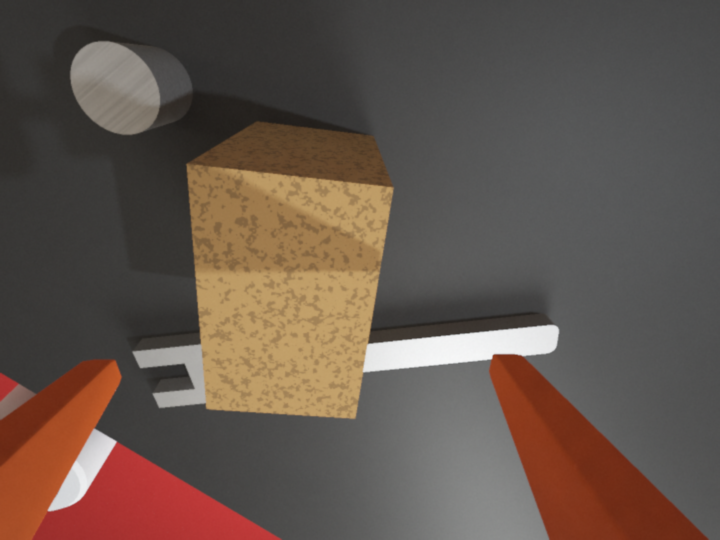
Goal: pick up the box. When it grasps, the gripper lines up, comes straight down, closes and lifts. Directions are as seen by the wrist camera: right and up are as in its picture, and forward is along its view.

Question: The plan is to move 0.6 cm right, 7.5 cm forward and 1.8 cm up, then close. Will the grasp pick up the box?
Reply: No.
